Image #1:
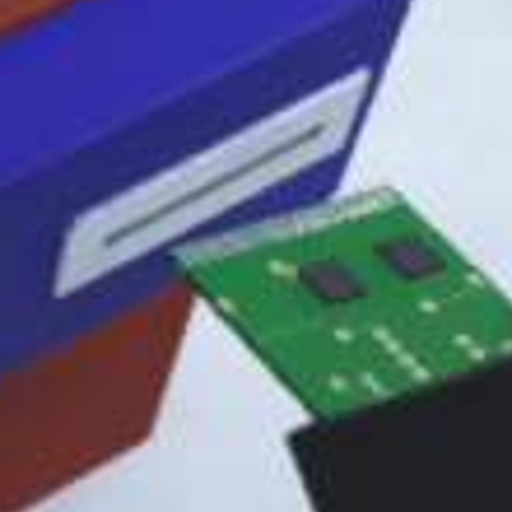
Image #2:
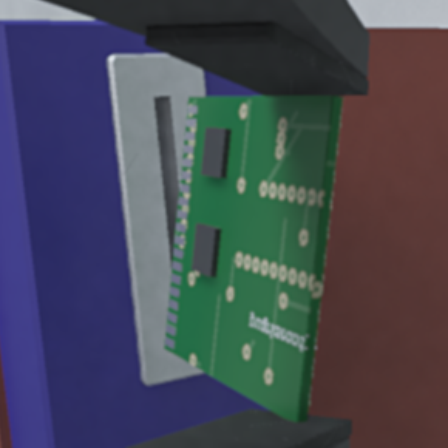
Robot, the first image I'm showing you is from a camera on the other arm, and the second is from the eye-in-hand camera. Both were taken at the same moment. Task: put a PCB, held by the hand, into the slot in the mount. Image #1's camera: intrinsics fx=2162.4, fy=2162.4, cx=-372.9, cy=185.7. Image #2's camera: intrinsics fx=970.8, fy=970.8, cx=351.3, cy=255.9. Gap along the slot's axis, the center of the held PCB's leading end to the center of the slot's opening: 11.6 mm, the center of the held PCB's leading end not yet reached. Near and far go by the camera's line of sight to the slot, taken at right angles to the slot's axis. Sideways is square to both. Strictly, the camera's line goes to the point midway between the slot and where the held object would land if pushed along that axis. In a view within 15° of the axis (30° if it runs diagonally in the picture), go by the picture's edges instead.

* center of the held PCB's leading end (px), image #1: (278, 219)
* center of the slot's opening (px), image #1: (214, 185)
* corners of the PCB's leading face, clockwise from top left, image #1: (167, 248), (386, 182), (382, 191), (164, 257)
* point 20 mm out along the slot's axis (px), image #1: (313, 281)
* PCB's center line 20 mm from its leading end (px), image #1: (375, 317)
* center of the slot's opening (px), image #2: (174, 218)
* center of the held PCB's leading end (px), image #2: (180, 224)
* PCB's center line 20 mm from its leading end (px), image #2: (236, 239)
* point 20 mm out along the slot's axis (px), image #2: (233, 220)
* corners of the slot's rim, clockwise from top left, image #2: (153, 96), (170, 95), (194, 336), (178, 339)
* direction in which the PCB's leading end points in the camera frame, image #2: [-0.53, -0.13, 0.84]
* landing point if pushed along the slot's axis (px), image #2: (148, 222)
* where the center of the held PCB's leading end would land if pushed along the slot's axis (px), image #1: (220, 163)
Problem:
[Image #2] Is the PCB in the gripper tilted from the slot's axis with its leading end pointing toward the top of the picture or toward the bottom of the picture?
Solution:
up
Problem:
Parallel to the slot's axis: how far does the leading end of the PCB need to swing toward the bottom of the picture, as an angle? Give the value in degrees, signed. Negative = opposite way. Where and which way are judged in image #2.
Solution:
5
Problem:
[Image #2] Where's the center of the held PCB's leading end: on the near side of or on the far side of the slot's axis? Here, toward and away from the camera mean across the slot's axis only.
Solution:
near side
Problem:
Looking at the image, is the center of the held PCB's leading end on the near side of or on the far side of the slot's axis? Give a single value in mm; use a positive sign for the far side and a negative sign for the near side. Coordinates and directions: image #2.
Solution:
-4.7
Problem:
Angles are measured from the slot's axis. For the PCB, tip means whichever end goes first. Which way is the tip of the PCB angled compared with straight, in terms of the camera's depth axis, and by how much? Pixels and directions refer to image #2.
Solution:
Away from the camera, 4°
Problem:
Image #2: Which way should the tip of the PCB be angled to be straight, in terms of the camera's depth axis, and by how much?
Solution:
Toward the camera, 4°
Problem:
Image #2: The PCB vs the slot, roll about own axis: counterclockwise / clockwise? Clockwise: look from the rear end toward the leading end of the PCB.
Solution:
clockwise
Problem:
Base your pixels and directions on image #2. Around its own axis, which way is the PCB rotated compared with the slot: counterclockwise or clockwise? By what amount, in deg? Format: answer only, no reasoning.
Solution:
clockwise, 10 degrees
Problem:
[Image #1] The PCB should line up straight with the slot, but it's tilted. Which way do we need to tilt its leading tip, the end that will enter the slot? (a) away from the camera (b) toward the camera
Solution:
b
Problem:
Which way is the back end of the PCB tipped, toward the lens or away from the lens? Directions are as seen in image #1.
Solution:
Toward the lens
